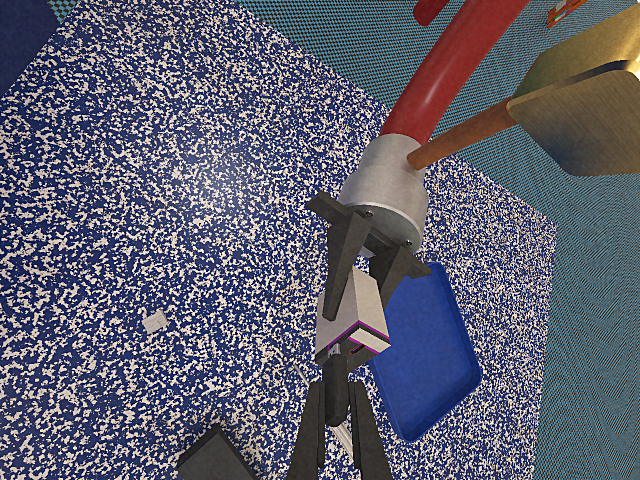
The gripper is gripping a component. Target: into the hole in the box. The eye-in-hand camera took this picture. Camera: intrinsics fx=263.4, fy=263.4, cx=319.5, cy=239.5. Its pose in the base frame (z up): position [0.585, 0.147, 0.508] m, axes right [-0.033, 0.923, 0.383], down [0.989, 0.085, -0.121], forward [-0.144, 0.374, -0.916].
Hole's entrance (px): (357, 349)
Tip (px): (334, 348)
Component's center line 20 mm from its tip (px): (335, 390)
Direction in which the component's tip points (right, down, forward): [0.03, -0.54, 0.84]
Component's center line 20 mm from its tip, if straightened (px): (335, 390)
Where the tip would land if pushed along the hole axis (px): (334, 346)
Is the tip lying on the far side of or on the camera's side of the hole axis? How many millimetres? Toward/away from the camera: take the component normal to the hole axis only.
3 mm to the camera's side
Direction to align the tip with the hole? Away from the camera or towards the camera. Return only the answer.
Away
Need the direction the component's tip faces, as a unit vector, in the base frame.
[-0.65, 0.30, -0.70]
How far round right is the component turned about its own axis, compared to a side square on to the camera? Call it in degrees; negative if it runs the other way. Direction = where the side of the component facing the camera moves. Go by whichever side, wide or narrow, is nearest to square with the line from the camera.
31
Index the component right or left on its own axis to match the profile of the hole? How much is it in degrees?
8° right
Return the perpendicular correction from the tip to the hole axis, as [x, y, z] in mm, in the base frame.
[1.3, 10.9, 3.4]
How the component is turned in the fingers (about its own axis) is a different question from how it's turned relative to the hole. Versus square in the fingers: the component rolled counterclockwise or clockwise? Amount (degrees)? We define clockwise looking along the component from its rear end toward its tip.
31° clockwise
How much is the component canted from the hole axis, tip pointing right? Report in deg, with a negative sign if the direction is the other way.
0
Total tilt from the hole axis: 0°
